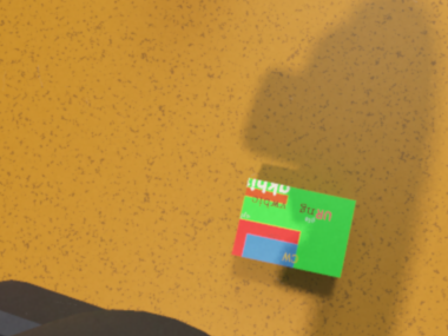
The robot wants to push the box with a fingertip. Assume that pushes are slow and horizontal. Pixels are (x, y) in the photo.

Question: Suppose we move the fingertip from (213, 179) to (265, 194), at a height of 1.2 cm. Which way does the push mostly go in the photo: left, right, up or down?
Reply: right

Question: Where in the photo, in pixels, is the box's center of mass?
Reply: (295, 227)

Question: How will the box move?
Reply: It slides, and turns clockwise by about 10° (seen from above).
